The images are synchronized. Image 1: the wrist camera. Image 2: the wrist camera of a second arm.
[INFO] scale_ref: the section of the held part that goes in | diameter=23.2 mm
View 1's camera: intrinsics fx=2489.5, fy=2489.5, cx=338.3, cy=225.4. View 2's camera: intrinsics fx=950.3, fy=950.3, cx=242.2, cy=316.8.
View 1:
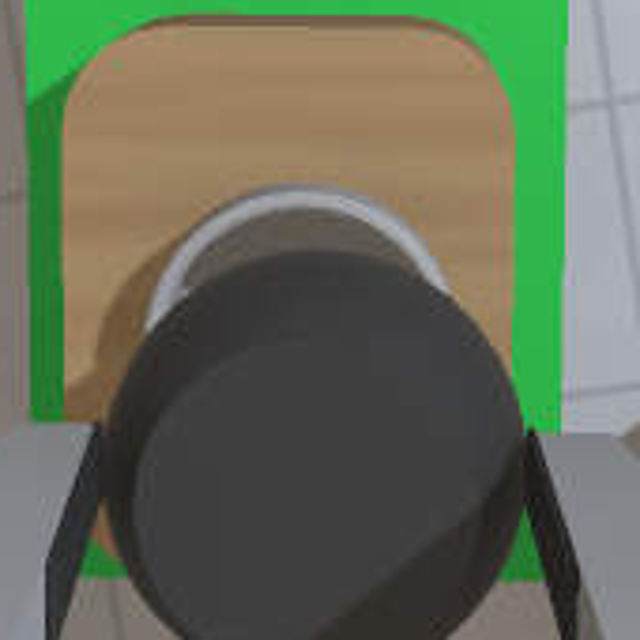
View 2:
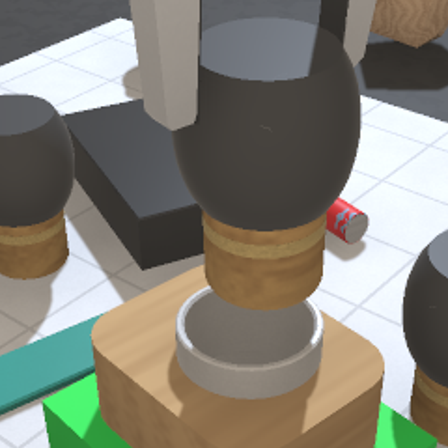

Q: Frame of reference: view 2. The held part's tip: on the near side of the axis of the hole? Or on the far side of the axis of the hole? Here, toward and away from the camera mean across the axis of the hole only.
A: Far side
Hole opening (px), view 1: (300, 348)
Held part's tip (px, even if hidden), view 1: (333, 372)
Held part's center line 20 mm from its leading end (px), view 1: (323, 423)
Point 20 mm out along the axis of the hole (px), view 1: (292, 392)
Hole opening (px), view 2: (249, 320)
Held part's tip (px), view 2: (263, 275)
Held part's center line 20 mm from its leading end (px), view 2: (264, 188)
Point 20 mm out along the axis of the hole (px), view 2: (250, 237)
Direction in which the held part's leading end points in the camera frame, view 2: [0.00, 0.77, 0.63]
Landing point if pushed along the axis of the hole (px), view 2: (262, 314)
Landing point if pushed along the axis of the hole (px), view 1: (335, 352)

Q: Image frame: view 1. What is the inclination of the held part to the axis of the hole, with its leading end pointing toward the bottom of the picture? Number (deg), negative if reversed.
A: -0.7
